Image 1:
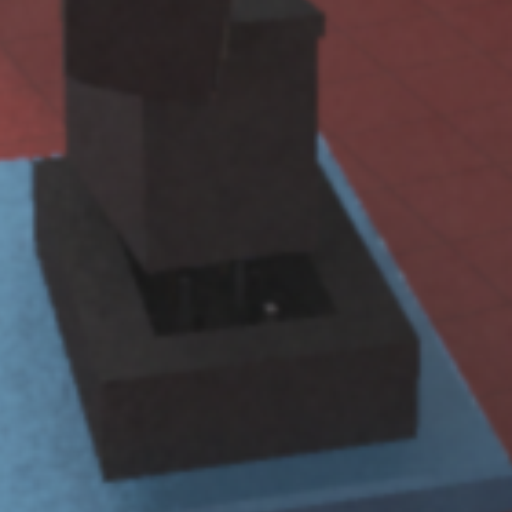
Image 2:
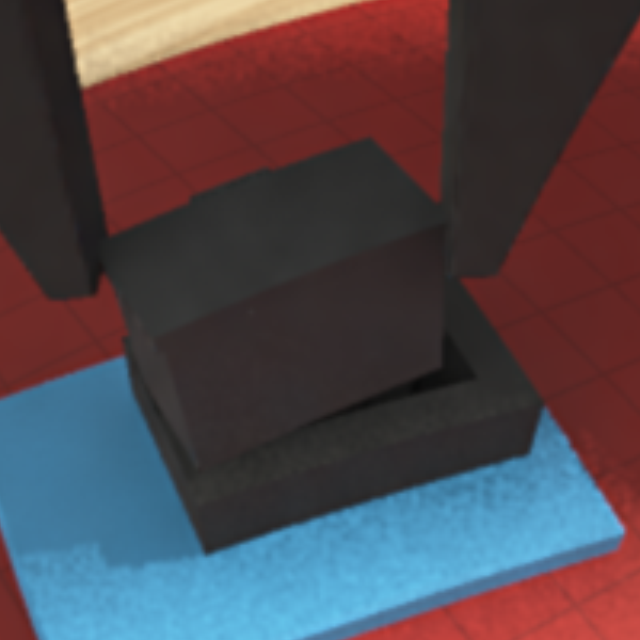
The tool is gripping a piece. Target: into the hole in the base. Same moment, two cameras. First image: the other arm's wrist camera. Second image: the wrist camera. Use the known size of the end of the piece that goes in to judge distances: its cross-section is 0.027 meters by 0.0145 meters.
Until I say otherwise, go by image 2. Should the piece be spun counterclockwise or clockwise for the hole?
Clockwise

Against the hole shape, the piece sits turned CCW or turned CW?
CCW

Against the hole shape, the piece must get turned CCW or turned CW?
CW

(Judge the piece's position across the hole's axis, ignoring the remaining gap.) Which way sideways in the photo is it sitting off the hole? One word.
left

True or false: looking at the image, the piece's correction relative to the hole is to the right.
True

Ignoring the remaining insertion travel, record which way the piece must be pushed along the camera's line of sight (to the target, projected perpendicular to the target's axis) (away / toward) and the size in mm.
Away, 3.0 mm

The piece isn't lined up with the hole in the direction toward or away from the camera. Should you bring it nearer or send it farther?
Farther

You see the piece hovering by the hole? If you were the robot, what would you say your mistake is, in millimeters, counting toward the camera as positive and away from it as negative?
+3.0 mm

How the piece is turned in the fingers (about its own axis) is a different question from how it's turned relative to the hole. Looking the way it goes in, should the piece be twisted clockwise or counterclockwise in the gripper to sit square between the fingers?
It should be twisted clockwise in the gripper.

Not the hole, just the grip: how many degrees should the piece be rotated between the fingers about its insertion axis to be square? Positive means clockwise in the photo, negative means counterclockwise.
26°

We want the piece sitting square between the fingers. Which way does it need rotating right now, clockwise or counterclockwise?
It needs rotating clockwise, by 26°.

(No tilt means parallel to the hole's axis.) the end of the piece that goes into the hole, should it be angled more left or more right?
left

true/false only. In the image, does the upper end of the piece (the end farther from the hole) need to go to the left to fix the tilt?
false
